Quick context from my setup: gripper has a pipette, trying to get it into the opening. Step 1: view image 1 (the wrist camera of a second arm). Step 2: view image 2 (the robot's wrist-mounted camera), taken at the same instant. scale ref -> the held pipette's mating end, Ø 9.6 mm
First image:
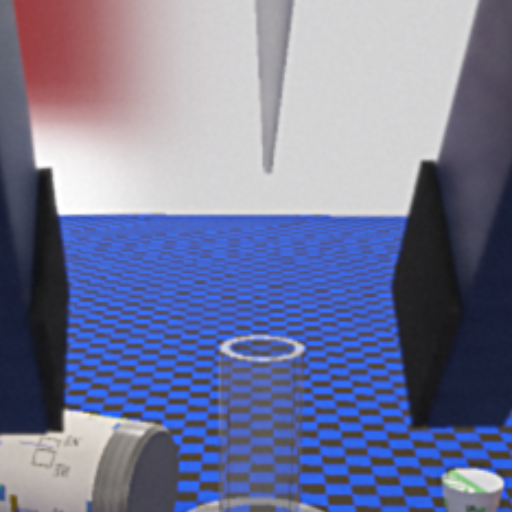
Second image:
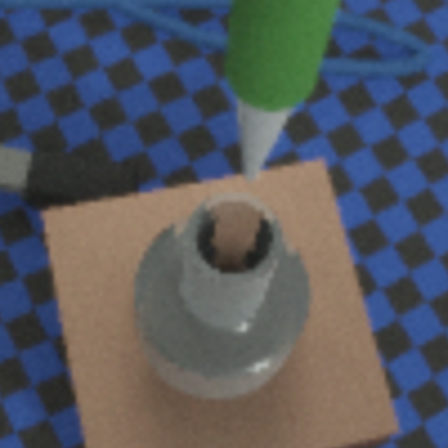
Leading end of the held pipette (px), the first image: (267,172)
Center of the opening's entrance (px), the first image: (262,347)
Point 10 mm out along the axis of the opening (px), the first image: (263,306)
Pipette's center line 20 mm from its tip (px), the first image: (271,79)
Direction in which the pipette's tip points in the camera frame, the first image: [-0.01, 0.94, 0.33]
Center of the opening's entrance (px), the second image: (234,237)
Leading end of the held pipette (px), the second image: (249,176)
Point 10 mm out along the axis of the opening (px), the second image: (237,222)
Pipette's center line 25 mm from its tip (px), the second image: (260,122)
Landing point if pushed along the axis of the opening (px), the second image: (235,243)
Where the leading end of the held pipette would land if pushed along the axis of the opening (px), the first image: (263,346)
